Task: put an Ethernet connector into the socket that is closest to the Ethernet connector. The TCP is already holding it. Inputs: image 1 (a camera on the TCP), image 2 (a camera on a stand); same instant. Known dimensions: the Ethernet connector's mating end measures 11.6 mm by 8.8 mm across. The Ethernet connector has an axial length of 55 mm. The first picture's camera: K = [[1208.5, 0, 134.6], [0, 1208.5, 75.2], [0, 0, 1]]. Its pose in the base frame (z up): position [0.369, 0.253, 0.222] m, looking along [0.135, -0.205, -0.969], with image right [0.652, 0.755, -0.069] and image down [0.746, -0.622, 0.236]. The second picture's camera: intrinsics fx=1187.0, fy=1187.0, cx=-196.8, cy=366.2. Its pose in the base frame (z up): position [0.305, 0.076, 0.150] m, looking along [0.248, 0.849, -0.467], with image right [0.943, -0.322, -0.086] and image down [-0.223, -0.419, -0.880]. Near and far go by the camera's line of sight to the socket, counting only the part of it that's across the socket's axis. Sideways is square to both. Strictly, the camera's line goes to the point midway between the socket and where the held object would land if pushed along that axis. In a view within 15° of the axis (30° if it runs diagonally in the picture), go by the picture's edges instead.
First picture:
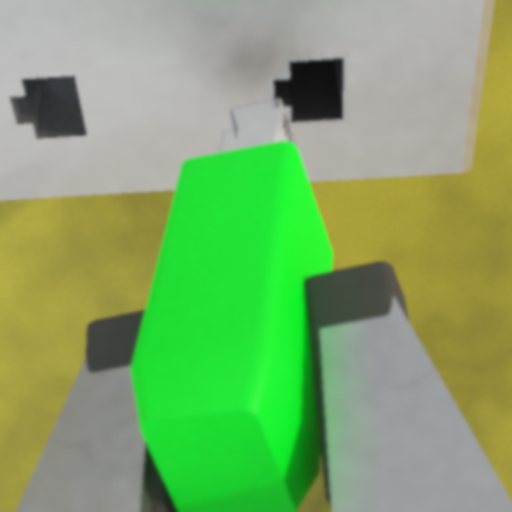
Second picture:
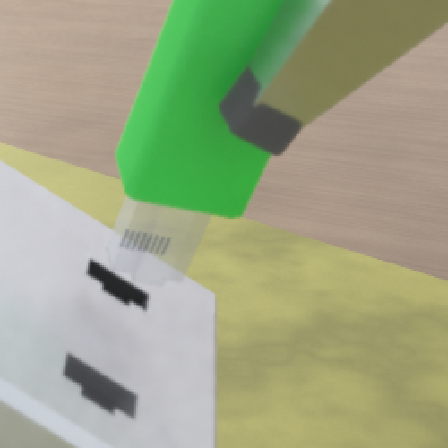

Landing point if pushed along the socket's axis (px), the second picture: [114, 301]
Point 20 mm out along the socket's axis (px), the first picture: [331, 209]
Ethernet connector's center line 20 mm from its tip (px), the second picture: [188, 158]
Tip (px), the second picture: [143, 265]
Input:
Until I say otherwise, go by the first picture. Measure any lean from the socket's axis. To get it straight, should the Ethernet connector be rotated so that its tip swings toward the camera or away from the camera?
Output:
Toward the camera
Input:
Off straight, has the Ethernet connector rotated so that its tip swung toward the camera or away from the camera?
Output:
Away from the camera
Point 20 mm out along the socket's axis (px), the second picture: [190, 191]
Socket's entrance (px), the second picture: [117, 284]
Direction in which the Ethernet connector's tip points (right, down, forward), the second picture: [-0.16, 0.75, 0.64]
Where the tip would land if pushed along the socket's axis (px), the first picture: [264, 93]
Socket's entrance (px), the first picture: [316, 90]
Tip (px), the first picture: [268, 138]
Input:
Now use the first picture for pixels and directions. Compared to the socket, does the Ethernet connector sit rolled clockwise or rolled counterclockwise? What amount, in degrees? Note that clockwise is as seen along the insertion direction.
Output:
Counterclockwise, 15 degrees
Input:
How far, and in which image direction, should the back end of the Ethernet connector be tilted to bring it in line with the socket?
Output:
7° to the right
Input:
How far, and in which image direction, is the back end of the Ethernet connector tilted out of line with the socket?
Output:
7° to the left
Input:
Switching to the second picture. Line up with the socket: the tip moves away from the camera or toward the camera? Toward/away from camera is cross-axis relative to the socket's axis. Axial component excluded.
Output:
Away
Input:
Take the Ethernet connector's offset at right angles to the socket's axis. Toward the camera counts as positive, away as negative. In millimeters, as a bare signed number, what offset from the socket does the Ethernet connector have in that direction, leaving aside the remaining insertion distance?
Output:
6.8
